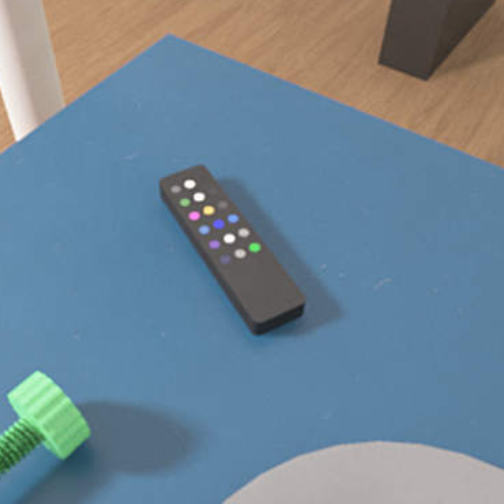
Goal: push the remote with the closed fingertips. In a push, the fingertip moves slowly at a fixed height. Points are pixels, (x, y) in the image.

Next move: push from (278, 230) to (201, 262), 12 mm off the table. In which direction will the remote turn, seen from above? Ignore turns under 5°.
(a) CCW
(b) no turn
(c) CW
c
